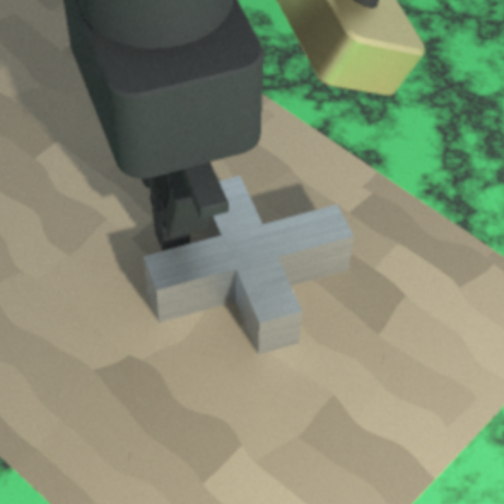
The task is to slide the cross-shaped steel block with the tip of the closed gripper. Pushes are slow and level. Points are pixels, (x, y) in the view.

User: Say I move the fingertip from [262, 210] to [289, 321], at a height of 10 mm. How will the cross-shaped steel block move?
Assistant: It slides, and turns clockwise by about 40° (seen from above).
